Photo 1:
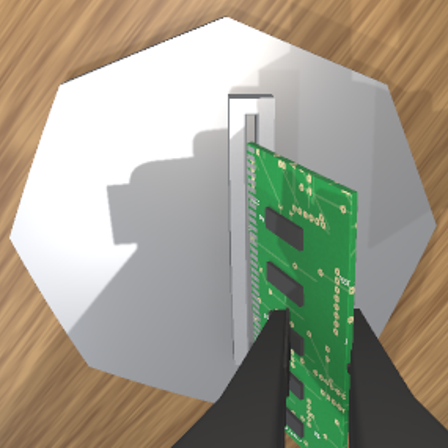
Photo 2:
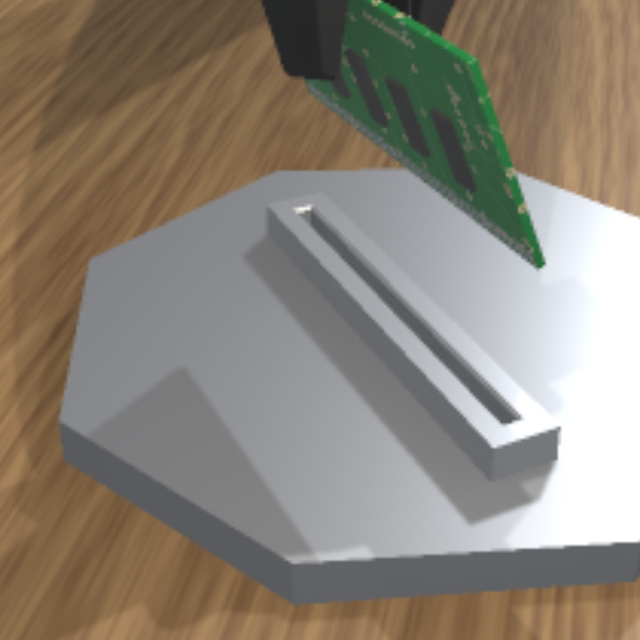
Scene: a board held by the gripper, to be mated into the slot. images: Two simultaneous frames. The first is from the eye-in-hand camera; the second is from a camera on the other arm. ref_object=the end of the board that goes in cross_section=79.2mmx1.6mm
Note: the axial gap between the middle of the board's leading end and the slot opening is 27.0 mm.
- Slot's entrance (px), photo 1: (252, 245)
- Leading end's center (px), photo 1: (254, 288)
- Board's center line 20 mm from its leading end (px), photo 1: (296, 325)
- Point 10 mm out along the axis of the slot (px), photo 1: (256, 259)
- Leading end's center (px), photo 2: (414, 169)
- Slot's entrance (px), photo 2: (395, 302)
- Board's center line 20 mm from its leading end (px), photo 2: (378, 78)
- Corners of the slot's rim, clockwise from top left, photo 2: (299, 211), (312, 208), (517, 416), (501, 420)
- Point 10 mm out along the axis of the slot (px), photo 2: (397, 255)
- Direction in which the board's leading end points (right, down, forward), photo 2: [0.27, 0.73, 0.63]
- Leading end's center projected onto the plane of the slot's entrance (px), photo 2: (409, 299)
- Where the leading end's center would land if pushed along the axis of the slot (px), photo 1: (243, 244)
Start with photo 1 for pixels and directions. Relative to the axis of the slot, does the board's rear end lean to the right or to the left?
Right
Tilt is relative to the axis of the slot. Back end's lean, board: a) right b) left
a
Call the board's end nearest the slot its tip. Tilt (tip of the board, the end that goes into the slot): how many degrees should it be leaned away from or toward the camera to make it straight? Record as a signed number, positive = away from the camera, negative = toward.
5°
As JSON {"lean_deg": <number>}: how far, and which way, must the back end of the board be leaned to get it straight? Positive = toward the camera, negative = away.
{"lean_deg": 5}
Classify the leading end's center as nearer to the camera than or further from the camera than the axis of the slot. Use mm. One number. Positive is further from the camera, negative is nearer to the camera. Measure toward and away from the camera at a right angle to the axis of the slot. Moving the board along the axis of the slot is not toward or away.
-1
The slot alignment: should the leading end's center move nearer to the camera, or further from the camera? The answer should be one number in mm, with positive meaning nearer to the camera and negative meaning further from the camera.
-1
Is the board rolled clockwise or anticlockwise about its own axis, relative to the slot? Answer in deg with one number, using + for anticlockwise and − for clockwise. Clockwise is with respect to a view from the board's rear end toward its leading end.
2
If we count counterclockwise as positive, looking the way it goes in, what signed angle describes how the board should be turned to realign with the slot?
-2°
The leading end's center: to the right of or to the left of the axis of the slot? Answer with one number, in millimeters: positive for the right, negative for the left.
-3
